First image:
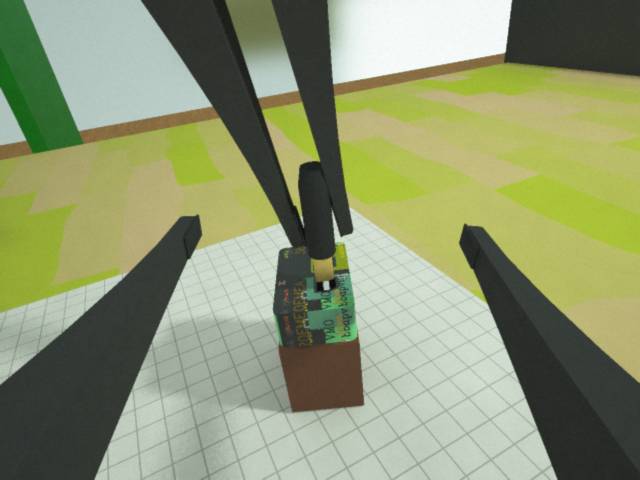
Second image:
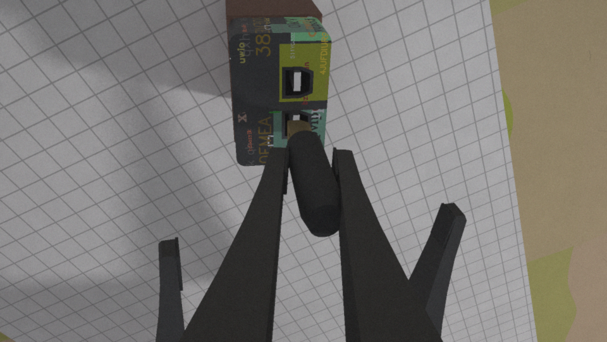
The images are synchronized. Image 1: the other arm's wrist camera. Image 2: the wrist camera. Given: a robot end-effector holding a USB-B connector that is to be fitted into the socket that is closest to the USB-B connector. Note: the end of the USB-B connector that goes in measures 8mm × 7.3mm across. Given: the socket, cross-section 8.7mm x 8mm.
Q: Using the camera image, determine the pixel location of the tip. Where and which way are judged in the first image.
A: [324, 275]
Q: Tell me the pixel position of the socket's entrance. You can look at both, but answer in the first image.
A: [326, 283]
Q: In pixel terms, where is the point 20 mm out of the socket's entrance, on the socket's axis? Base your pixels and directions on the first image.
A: [320, 242]
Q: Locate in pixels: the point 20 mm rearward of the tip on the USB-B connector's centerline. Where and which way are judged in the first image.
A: [319, 233]
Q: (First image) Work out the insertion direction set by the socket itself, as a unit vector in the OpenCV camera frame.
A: [0.11, 0.85, 0.51]
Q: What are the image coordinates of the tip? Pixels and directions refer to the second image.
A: [298, 130]
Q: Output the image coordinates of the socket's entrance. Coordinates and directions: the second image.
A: [296, 124]
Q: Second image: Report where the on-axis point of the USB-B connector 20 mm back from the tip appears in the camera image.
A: [307, 162]
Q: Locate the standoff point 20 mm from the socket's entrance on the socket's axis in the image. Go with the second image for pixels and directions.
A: [305, 155]
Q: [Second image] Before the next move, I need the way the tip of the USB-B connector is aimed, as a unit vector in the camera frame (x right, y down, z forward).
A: [-0.15, -0.56, 0.82]
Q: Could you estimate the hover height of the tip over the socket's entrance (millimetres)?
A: 4.0 mm
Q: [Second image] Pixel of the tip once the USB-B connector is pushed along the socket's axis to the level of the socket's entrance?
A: [296, 124]
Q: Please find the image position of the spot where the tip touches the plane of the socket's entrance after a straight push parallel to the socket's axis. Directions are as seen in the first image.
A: [325, 283]
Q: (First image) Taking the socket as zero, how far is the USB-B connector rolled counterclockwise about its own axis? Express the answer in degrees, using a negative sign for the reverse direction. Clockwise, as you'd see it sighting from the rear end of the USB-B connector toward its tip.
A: 0
